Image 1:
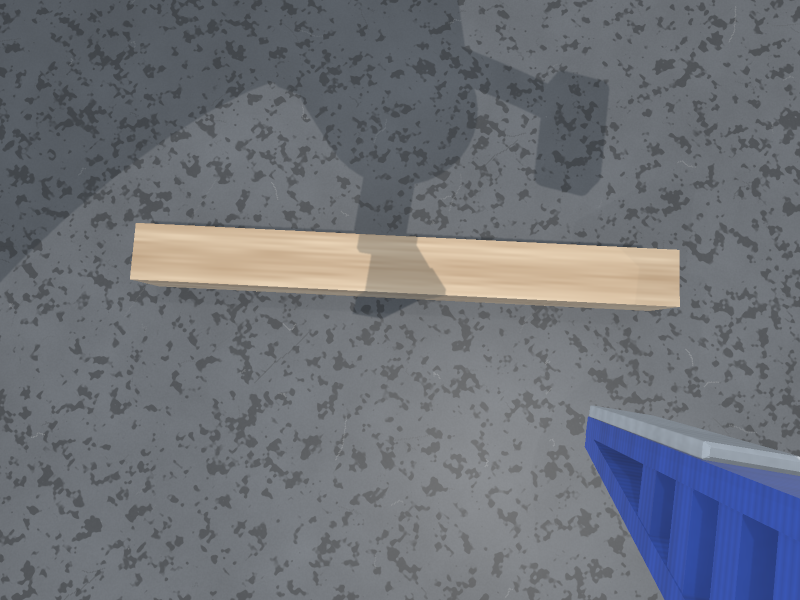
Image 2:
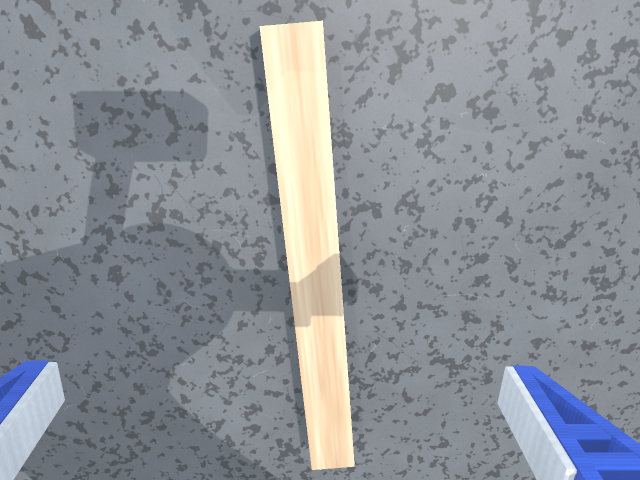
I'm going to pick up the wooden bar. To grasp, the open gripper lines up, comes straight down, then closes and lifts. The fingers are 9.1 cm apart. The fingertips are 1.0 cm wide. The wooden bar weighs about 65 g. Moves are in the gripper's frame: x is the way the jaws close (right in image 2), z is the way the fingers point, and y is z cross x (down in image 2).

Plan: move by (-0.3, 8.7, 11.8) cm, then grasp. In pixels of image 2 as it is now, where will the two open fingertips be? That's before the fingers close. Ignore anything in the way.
(193, 368) and (377, 370)

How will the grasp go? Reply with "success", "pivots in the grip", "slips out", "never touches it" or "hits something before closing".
success

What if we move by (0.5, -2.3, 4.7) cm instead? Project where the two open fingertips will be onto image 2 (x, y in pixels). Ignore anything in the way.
(143, 201) and (471, 209)

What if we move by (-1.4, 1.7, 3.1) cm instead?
(71, 355) and (400, 358)

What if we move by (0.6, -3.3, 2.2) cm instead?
(108, 192) and (514, 201)

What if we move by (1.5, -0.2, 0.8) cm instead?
(144, 349) and (553, 354)
